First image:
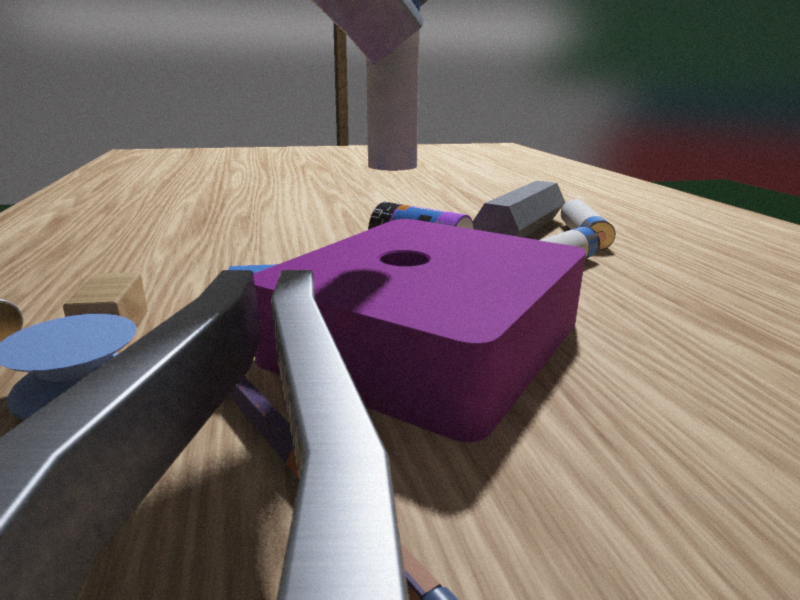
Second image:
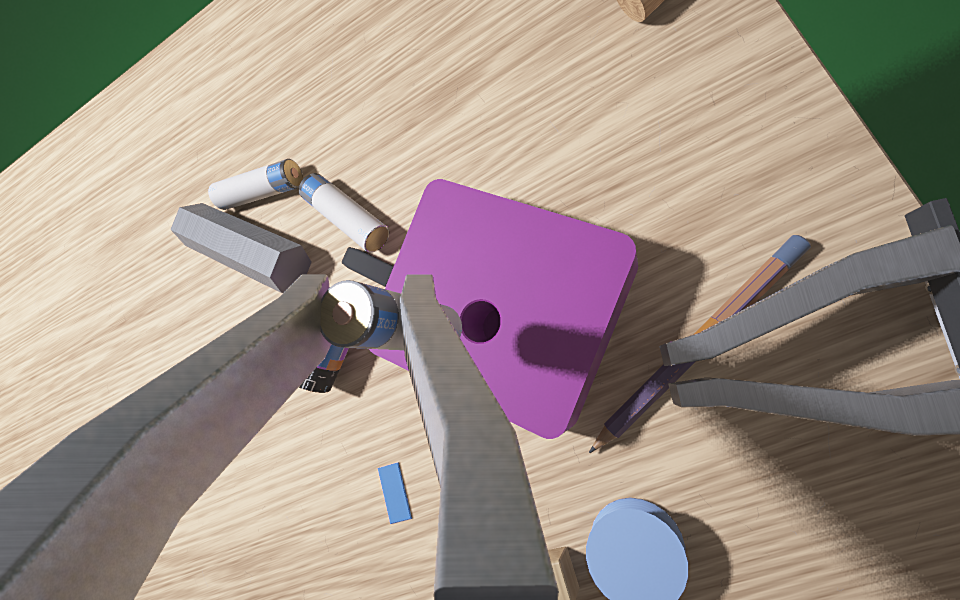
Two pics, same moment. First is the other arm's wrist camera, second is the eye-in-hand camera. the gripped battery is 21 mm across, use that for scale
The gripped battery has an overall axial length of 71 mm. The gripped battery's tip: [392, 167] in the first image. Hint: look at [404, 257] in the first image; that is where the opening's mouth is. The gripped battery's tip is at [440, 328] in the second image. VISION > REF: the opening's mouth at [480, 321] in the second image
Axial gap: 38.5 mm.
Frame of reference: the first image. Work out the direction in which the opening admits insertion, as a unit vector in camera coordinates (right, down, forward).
[-0.01, 0.92, 0.38]
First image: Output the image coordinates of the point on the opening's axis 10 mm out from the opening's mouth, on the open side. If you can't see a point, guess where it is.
[404, 235]
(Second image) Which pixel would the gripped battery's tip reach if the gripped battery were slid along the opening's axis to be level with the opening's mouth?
[471, 334]
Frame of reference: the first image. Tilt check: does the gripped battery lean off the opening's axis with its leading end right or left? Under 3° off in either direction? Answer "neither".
neither
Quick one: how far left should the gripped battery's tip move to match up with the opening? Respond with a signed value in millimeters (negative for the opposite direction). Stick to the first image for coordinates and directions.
-5.7
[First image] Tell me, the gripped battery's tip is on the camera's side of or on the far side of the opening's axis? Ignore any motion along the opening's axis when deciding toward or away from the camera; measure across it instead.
far side
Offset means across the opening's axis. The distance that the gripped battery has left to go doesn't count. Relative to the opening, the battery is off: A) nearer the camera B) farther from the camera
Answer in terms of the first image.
B
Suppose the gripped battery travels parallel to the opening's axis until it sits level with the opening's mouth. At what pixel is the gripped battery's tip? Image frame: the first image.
[391, 253]
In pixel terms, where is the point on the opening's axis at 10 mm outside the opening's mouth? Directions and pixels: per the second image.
[473, 319]
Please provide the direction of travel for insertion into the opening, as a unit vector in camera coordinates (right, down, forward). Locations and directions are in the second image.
[0.34, 0.13, 0.93]
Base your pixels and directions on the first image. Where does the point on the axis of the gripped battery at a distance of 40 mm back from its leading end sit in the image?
[392, 65]
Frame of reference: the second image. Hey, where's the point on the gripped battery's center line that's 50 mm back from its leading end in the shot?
[379, 318]
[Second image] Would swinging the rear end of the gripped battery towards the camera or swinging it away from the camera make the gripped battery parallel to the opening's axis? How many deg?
0°
